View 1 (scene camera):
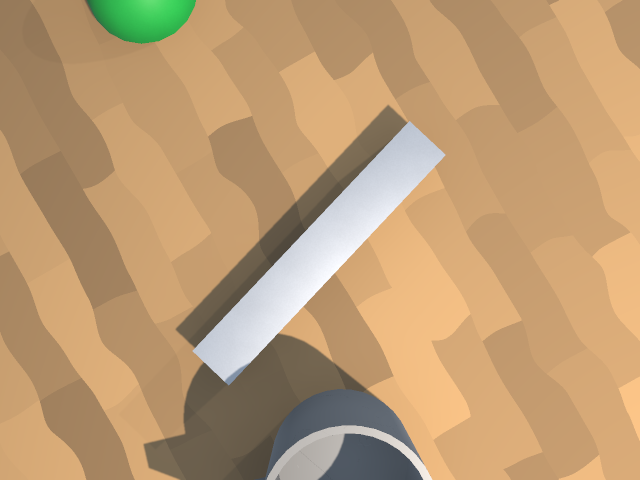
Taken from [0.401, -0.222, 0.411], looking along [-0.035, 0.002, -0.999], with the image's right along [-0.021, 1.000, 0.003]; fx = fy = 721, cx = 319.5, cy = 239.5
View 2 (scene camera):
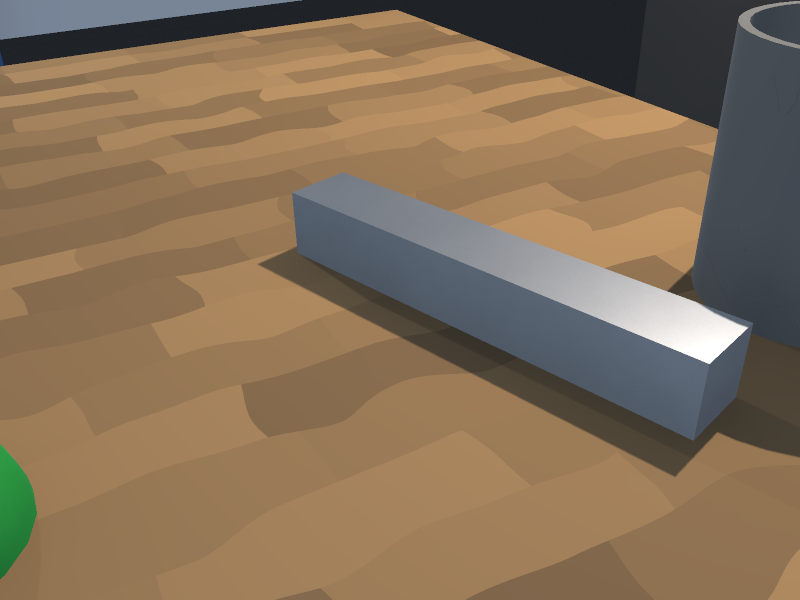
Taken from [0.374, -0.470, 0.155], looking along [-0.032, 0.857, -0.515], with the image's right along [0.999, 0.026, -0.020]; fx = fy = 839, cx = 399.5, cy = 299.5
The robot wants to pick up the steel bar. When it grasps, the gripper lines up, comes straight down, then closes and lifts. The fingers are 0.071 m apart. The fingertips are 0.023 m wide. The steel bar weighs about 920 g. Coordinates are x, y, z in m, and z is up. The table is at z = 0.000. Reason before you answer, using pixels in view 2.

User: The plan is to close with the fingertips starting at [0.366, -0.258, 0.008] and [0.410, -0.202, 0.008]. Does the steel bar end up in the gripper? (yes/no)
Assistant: Open fingertips: [403, 357] and [526, 268]
Their height above the table: 0.008 m
Way in: clear.
The fingers overlap it by 0.019 m from their tips.
Width at the pads: 0.026 m
Once gripped, the pads press on it head-on.
Weight: about 920 g
Center of mass: [486, 282], 0.001 m horizontally from the middle of where it's gripped
The pads can hold that.
Answer: yes
